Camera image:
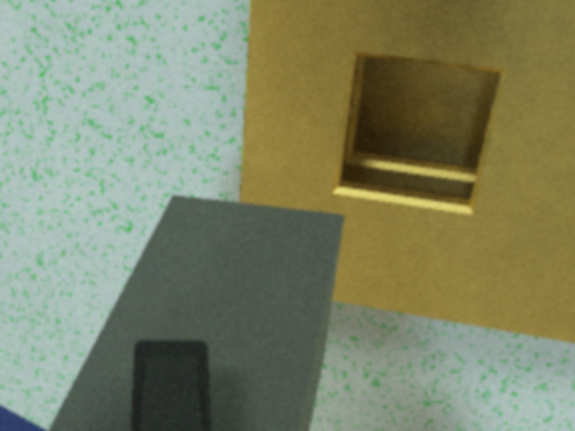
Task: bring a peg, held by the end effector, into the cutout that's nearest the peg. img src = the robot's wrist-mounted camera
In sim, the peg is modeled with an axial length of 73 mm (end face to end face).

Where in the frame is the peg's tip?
[251, 282]
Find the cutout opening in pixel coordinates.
[413, 135]
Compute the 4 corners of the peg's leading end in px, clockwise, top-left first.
[172, 194], [344, 214], [323, 362], [170, 340]
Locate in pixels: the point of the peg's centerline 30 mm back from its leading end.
[214, 391]
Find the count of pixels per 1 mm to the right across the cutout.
5.2
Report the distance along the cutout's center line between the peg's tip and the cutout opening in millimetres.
58 mm
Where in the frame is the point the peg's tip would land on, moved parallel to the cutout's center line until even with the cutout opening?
[325, 125]
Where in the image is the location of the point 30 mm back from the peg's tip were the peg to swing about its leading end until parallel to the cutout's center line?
[195, 398]
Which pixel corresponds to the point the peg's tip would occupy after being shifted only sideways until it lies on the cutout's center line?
[360, 299]
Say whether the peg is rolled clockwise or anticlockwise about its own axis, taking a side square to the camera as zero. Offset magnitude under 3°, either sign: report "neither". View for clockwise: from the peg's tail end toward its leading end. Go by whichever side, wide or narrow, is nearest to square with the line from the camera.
Anticlockwise
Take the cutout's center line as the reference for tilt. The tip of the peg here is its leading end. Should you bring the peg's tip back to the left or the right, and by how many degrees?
The right, 4°
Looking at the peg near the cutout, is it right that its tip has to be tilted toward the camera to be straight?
Yes
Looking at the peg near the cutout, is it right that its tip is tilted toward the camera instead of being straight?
No
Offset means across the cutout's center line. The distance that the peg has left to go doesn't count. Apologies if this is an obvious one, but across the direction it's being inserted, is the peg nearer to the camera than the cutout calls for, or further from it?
further
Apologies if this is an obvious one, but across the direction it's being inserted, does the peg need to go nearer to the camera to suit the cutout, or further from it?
nearer
